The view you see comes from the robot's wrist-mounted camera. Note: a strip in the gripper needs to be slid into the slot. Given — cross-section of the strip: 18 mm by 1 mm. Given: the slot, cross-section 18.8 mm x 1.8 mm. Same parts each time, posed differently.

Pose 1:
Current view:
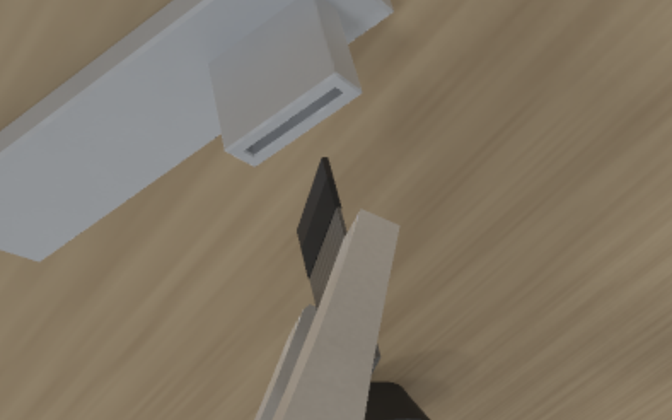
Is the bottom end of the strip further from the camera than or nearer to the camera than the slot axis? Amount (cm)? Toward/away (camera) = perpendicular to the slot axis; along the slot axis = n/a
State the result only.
Further, 0.56 cm
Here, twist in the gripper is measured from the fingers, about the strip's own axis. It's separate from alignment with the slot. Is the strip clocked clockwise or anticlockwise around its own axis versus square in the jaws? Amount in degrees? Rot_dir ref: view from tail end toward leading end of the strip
Anticlockwise, 5.5°
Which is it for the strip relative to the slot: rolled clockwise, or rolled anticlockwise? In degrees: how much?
Anticlockwise, 33.5°
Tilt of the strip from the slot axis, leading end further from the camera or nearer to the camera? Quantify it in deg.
0.0°
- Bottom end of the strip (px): (311, 195)
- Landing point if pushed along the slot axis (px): (299, 146)

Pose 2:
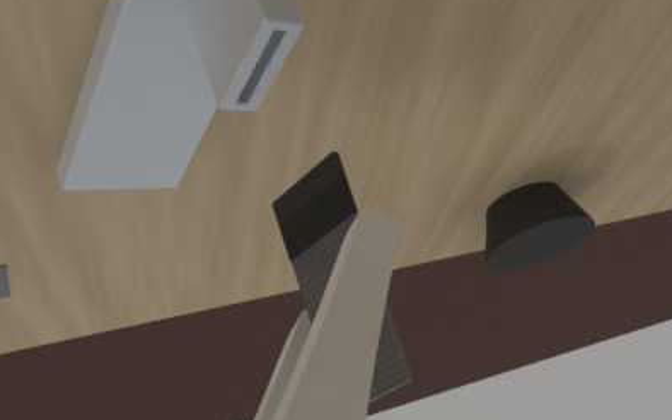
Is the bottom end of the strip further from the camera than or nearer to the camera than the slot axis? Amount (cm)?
0.00 cm
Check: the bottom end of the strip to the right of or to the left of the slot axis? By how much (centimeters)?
Right, 0.04 cm
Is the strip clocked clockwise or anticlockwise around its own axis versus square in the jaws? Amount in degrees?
Clockwise, 6.6°
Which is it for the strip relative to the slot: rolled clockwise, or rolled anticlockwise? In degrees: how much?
Clockwise, 7.6°
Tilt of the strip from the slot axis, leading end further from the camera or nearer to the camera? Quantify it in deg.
Nearer, 4.8°
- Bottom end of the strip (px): (303, 178)
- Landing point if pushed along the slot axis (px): (263, 69)

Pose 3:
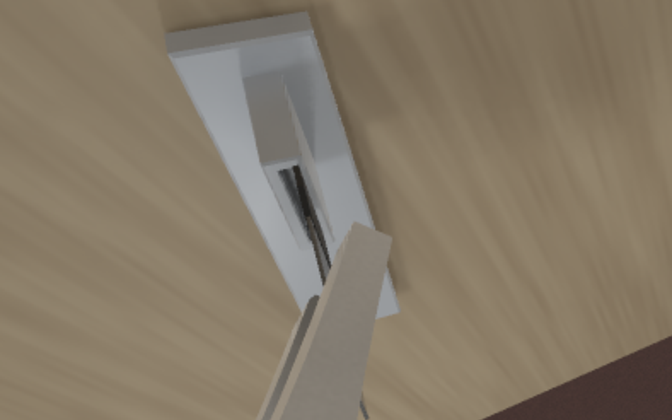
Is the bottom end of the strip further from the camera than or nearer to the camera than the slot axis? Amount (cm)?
Nearer, 0.49 cm
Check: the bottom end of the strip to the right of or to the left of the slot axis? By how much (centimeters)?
Right, 0.13 cm
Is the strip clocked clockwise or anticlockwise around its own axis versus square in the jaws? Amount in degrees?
Anticlockwise, 29.3°
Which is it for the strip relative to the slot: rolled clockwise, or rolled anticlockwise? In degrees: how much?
Clockwise, 1.7°
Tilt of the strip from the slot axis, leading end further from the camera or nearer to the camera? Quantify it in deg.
Nearer, 2.3°
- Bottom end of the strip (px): (308, 201)
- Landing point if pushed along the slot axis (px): (304, 186)

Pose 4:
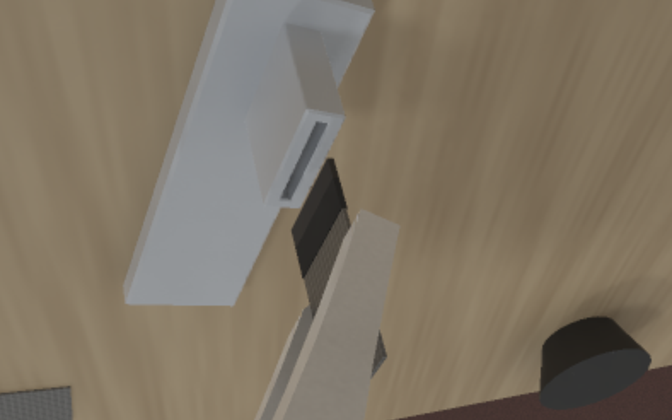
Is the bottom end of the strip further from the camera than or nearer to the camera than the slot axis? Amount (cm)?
0.00 cm
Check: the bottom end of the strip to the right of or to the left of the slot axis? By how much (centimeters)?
0.00 cm
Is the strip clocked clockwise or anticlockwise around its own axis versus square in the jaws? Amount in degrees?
0.0°
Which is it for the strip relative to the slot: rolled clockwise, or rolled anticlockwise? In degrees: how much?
0.0°
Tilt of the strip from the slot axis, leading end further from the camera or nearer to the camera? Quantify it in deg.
0.0°
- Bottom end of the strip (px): (311, 195)
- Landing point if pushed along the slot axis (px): (303, 163)

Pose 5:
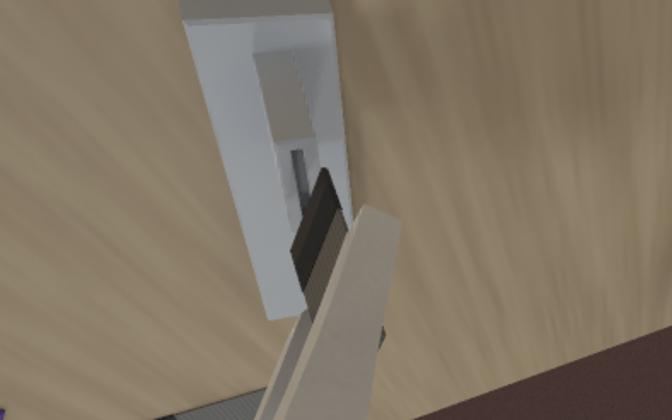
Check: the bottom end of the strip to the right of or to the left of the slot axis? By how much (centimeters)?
Left, 0.01 cm
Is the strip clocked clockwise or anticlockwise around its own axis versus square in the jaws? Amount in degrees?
Anticlockwise, 0.2°
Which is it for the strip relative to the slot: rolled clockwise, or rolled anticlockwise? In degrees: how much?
Clockwise, 23.0°
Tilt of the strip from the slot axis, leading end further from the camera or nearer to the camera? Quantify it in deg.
Further, 9.7°
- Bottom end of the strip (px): (308, 210)
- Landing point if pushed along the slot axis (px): (303, 189)

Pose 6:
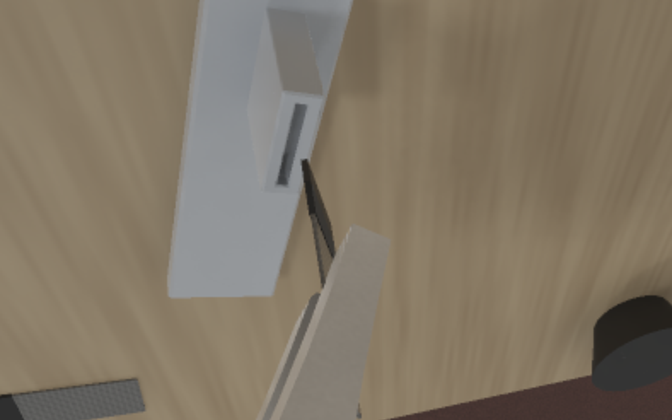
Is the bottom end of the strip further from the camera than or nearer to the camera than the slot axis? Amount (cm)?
Further, 0.07 cm
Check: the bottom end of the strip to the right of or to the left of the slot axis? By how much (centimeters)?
Right, 0.23 cm
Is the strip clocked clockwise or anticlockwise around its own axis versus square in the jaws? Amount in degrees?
Anticlockwise, 29.6°
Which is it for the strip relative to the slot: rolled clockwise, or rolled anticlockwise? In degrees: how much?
Anticlockwise, 22.2°
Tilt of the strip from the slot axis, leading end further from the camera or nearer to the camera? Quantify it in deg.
Nearer, 5.0°
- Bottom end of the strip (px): (316, 193)
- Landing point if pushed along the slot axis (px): (307, 149)

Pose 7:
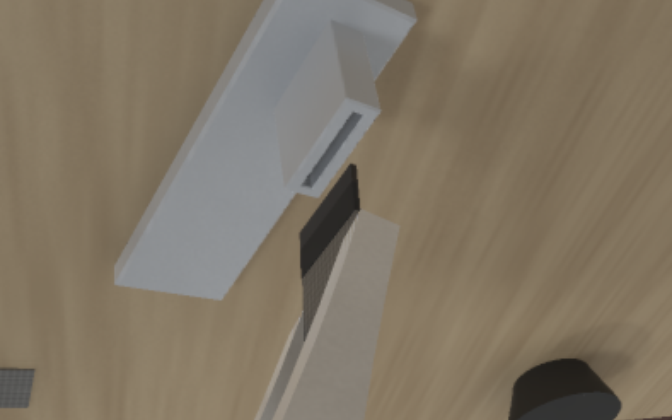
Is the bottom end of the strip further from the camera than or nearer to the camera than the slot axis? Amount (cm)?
Further, 0.08 cm
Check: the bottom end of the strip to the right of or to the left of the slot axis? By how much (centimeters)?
Left, 0.20 cm
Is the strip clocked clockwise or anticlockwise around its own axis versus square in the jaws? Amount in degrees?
Clockwise, 7.2°
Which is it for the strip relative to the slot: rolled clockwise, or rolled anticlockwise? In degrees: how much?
Clockwise, 0.3°
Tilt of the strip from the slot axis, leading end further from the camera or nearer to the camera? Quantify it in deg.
Further, 3.0°
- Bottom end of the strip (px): (327, 199)
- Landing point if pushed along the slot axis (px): (319, 156)

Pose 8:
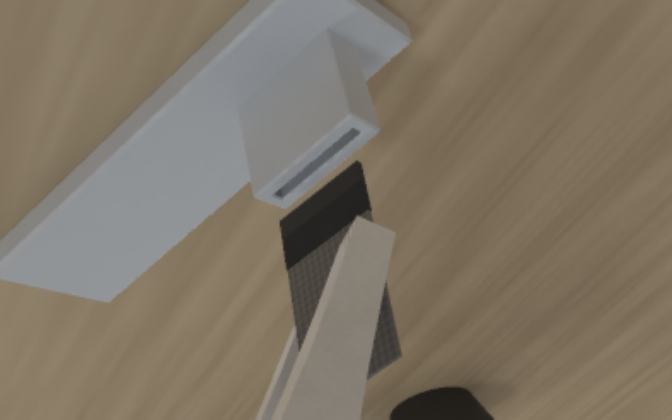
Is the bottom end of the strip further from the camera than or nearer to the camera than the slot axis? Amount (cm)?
Further, 0.19 cm
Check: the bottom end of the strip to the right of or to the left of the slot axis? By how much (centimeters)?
Left, 0.06 cm
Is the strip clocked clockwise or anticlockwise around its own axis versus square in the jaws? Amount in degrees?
Clockwise, 21.7°
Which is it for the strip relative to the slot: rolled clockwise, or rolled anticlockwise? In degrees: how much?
Clockwise, 0.6°
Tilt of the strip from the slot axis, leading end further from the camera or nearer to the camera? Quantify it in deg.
Further, 1.3°
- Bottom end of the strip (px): (319, 192)
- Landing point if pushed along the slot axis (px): (315, 173)
